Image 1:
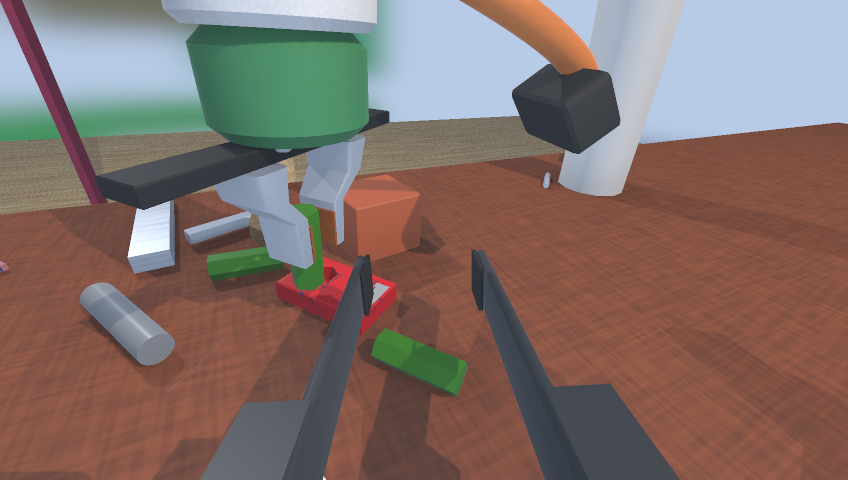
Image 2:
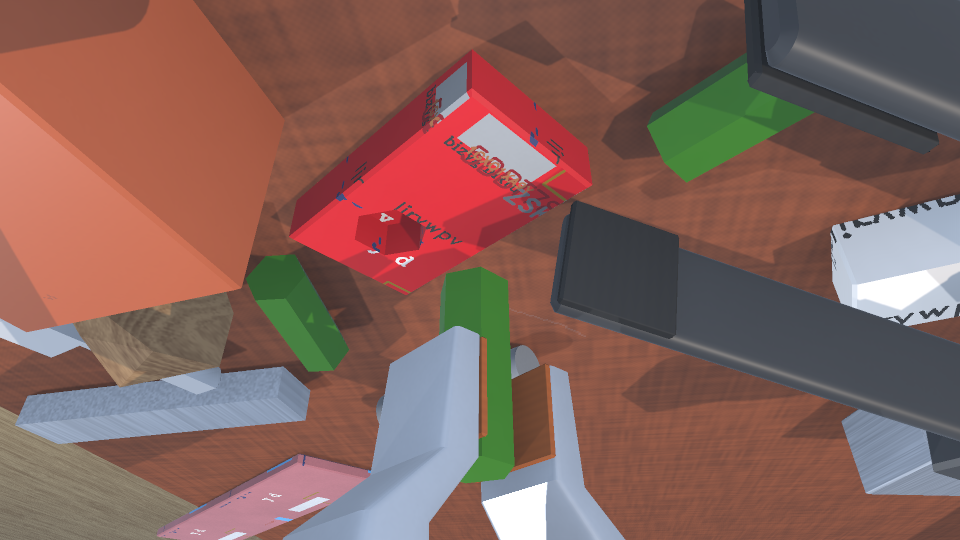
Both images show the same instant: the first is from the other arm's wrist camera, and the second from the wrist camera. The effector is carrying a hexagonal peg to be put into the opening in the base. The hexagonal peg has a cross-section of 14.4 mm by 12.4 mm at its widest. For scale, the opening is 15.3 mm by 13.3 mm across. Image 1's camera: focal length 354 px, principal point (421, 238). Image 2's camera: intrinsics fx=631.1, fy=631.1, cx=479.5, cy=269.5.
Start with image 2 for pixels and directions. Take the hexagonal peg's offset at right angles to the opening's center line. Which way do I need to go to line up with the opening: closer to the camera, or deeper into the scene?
Closer to the camera.
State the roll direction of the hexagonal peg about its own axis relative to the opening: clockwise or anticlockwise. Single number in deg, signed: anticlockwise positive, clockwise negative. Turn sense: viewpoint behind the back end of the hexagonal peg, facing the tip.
4
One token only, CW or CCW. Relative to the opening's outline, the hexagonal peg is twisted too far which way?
CCW
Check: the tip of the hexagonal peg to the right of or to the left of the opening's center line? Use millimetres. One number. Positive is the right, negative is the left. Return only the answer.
17
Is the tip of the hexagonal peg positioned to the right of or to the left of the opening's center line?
Right
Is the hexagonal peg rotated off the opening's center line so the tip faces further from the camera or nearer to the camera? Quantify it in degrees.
1° further
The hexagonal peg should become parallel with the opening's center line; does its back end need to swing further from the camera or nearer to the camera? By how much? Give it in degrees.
1° further
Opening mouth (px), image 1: (323, 273)
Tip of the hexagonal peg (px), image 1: (309, 281)
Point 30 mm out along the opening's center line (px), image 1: (318, 223)
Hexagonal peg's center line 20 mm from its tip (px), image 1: (305, 245)
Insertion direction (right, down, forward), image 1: [-0.05, 0.87, 0.49]
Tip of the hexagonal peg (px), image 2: (473, 287)
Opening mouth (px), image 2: (390, 233)
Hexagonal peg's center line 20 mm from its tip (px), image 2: (473, 377)
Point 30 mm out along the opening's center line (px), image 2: (375, 369)
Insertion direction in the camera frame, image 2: [0.00, -0.82, 0.57]
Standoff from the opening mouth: 8 mm
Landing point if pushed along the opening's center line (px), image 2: (474, 254)
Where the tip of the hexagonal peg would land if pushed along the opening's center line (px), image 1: (310, 295)
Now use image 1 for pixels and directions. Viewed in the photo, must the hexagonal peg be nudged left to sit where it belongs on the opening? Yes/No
No
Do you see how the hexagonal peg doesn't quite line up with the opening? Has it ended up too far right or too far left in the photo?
It's ended up too far left.
